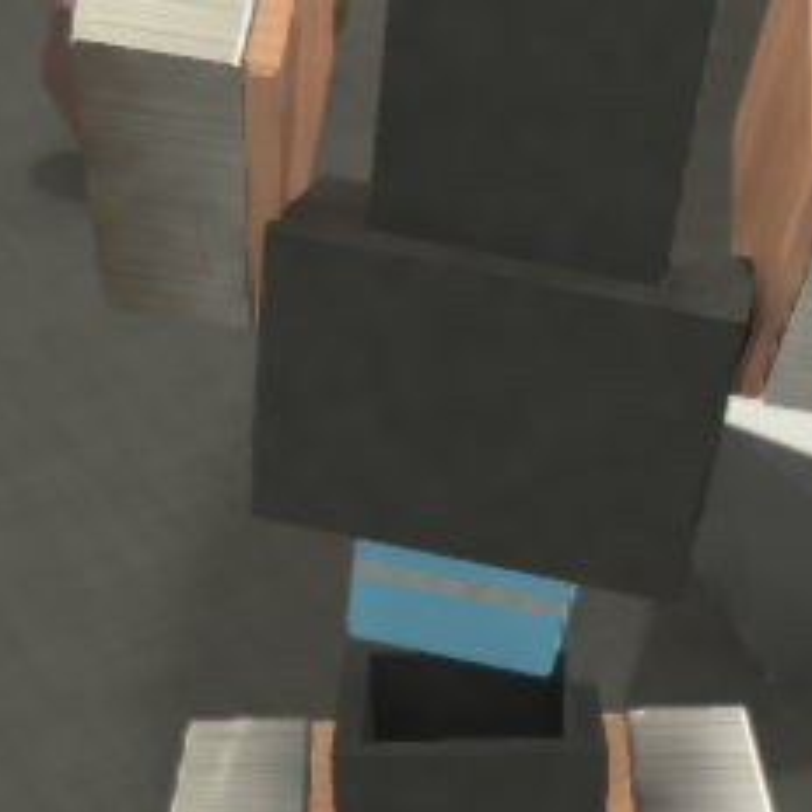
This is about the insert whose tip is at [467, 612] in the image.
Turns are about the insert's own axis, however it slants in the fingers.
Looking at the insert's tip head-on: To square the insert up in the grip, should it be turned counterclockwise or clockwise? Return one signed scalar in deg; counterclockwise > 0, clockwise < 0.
-9
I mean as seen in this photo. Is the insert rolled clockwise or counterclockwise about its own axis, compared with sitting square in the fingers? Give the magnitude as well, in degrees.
Clockwise, 9°
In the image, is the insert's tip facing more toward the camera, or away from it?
Away
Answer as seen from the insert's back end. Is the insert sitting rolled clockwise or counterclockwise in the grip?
Clockwise
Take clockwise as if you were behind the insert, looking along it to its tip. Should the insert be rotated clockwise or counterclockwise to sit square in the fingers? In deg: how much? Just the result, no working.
Counterclockwise, 9°
